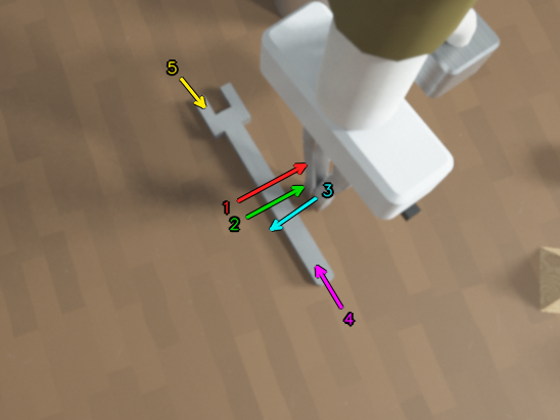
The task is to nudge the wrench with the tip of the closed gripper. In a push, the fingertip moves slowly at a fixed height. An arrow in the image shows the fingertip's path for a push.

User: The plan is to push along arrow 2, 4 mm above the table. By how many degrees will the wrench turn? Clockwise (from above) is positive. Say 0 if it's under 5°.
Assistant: -25
